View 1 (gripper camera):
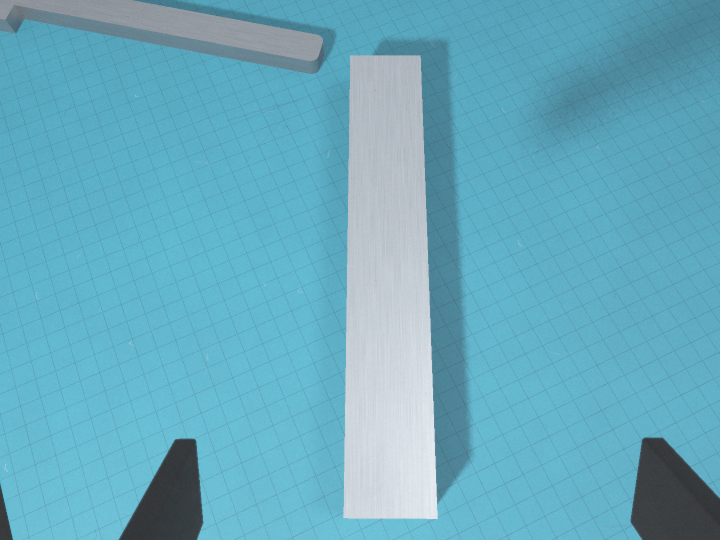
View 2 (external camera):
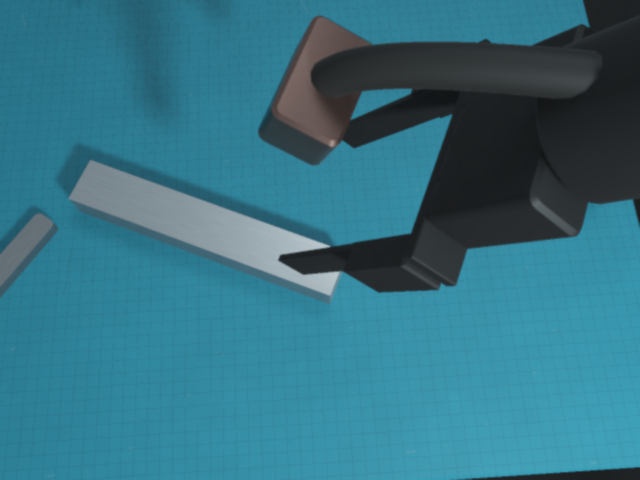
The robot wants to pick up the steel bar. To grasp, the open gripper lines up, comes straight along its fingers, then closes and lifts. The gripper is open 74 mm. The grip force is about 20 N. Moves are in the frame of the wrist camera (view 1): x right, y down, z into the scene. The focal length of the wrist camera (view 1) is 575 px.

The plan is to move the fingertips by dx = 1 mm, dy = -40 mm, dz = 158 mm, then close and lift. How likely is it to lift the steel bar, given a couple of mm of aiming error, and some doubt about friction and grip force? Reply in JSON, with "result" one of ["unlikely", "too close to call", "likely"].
{"result": "likely"}

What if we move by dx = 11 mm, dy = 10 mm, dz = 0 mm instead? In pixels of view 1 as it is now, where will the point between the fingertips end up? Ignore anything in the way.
[479, 535]

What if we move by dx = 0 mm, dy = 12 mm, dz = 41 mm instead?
[400, 467]

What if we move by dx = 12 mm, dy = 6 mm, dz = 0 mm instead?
[489, 511]
